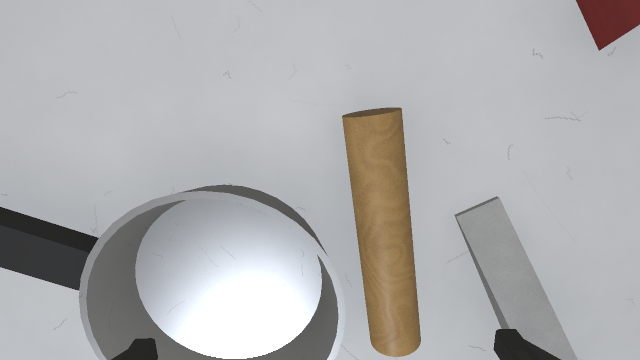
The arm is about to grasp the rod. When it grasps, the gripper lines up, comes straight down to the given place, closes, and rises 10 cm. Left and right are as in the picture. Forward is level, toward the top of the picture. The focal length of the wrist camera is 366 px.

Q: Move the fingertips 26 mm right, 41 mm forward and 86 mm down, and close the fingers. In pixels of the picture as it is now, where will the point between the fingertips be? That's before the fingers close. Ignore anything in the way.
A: [374, 152]

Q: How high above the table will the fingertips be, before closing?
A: 11 mm

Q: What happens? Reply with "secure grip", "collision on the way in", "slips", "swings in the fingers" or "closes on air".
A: secure grip
